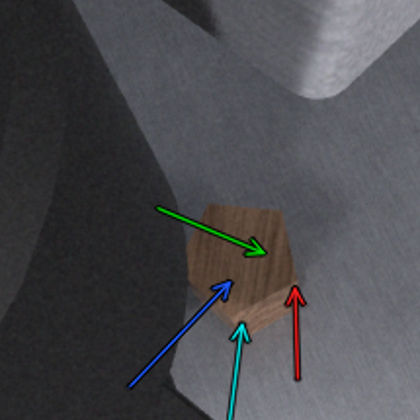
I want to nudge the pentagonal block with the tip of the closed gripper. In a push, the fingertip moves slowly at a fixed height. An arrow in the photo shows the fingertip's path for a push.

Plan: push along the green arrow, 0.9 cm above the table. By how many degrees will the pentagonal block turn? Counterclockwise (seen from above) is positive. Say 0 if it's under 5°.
-31
